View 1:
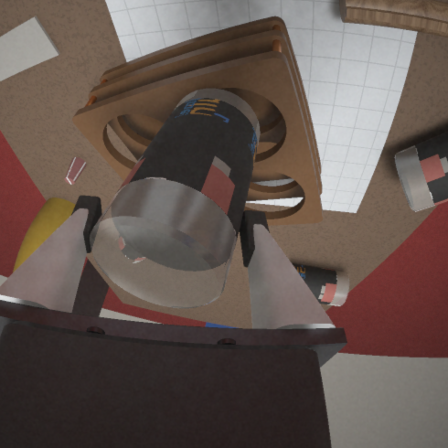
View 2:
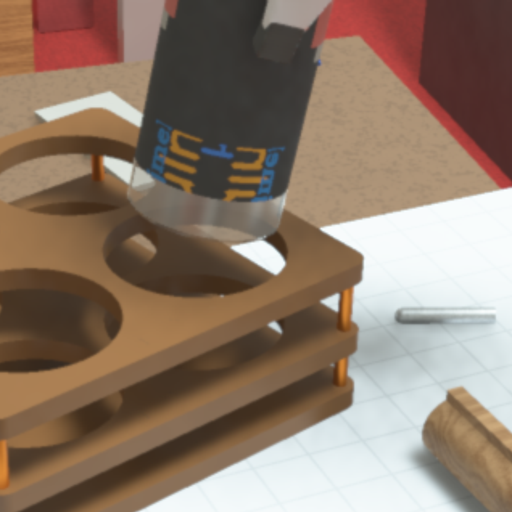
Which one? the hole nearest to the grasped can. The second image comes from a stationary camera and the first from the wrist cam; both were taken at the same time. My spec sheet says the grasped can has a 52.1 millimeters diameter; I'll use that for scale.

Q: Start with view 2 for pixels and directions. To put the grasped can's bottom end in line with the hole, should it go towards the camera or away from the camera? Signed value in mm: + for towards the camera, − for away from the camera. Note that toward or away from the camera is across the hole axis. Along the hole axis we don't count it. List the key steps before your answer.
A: View 2: leading end at [202, 212], hole at [195, 249]
View 1: leading end at [215, 127], hole at [235, 129]
Let g be the gap along the axis, d the offset away from view 2's camera, and s the offset to the right in view 2
s ≈ 2.2 mm
In view 2 it looks 12.4 mm out along the axis: 0.87 g + 0.5 d = 12.4
In view 1 it looks -11.6 mm across the axis (right is positive): -0.97 d + 0.23 s = -11.6
Solving: g = 7.1 mm, d = 12.5 mm
Answer: +12.5
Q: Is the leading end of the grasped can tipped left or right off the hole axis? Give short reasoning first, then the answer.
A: Leading end at [202, 212]
50 mm back along its center line: [233, 70]
If it were straight, that would be at [204, 74]
The difference has a component of 29.2 px right
At about 3.11 px/mm, that's 29.2 / 3.11 = 9.4 mm
Its tail end leans asin(9.4 / 50) = 11° that way, so its leading end points left
Answer: left
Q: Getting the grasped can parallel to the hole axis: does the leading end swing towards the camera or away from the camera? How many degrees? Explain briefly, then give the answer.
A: If it were straight, the grasped can would be seen about 61° from end-on
It's seen about 69° from end-on
Its tail end leans 69 - 61 = 8° away from the camera, so its leading end points towards the camera
Answer: 8° away
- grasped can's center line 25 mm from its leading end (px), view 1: [206, 150]
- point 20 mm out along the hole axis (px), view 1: [231, 152]
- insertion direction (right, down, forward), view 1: [0.24, -0.82, 0.51]
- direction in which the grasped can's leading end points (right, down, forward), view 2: [-0.20, 0.85, 0.49]
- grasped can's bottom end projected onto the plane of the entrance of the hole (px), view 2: [202, 231]
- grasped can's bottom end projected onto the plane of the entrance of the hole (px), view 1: [217, 120]
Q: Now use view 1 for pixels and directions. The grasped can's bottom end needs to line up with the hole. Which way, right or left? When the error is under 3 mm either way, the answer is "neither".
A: right
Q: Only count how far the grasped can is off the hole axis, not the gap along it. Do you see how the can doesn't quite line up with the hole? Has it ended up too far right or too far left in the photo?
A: It's ended up too far left.
